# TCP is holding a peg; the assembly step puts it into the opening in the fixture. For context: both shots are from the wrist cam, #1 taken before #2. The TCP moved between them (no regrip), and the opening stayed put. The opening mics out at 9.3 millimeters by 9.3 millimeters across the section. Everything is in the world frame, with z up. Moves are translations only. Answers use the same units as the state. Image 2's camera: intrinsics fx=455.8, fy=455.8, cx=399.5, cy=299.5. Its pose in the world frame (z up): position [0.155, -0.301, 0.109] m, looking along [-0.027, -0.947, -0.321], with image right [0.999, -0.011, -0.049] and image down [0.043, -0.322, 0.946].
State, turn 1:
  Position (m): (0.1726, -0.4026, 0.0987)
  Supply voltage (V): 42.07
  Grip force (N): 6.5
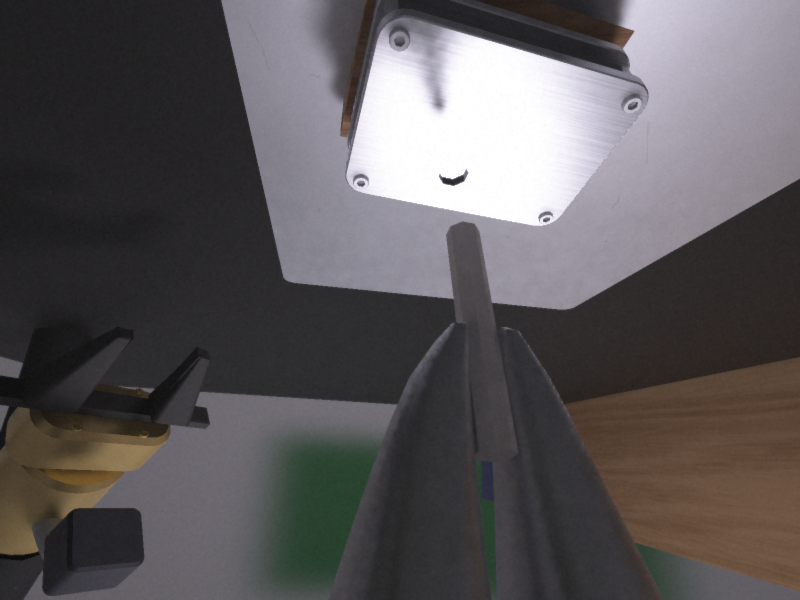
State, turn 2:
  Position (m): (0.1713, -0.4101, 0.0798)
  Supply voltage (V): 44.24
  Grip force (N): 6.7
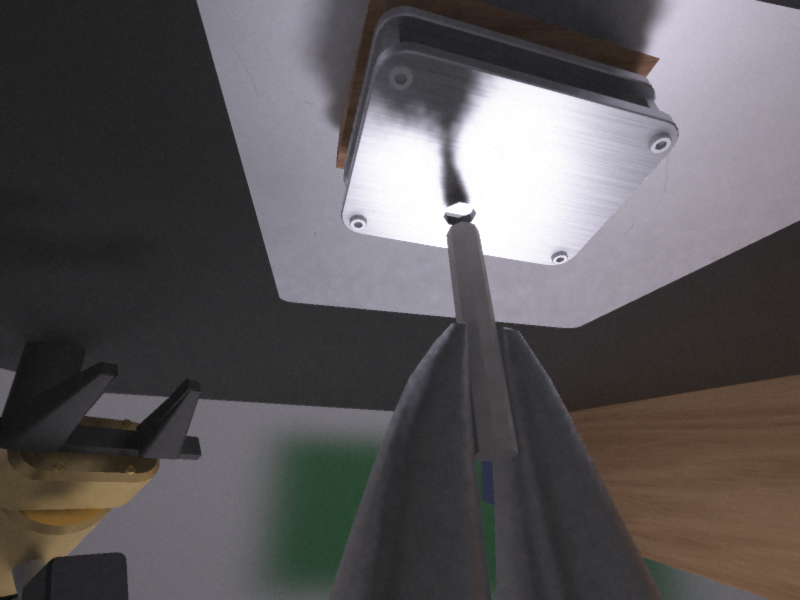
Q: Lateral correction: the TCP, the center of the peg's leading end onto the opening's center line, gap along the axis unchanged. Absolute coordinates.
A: (0.1712, -0.4101, 0.0798)
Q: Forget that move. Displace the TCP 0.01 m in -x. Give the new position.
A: (0.1613, -0.4101, 0.0798)
